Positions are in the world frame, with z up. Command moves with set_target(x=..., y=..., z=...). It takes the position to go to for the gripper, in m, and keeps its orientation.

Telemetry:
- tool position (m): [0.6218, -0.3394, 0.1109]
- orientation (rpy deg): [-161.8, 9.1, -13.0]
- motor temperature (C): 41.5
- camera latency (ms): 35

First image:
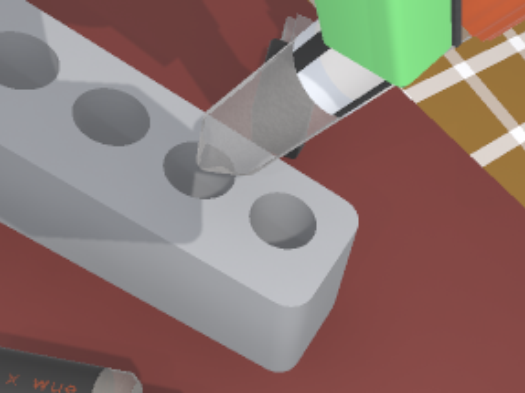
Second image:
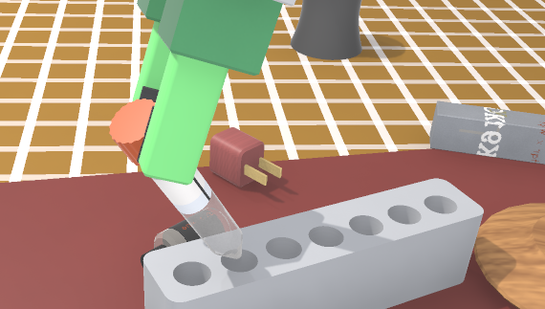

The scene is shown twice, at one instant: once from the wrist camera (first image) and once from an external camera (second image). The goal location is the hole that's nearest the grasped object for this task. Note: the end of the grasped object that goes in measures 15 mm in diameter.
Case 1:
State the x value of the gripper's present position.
0.6218 m
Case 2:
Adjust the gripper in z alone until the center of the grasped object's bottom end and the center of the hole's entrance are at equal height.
set_target(x=0.6218, y=-0.3394, z=0.1076)
